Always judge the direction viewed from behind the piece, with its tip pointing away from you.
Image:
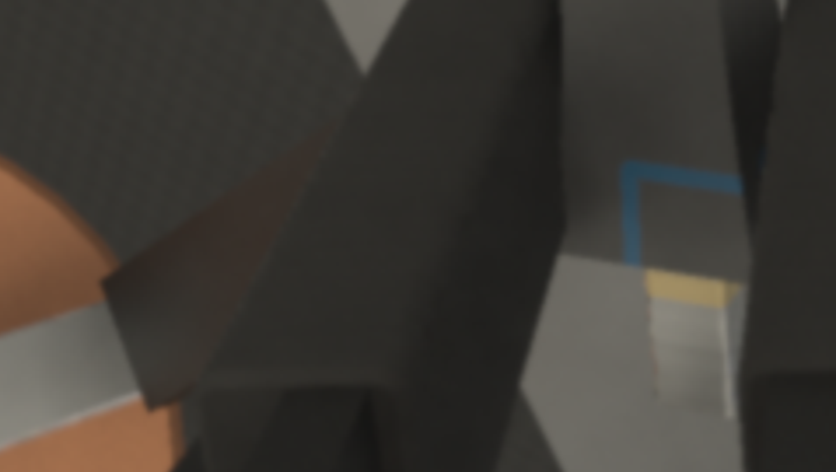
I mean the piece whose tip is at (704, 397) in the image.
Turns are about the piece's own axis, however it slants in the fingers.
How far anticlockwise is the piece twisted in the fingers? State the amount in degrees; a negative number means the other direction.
-20
